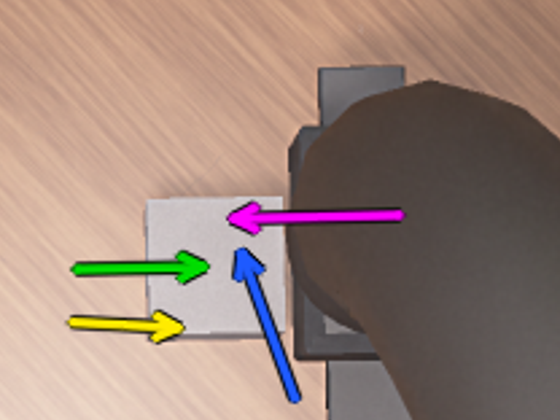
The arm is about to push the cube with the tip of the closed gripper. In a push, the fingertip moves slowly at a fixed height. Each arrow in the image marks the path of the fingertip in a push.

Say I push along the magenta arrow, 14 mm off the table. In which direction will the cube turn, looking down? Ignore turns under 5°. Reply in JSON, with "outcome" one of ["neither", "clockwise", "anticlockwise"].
{"outcome": "anticlockwise"}
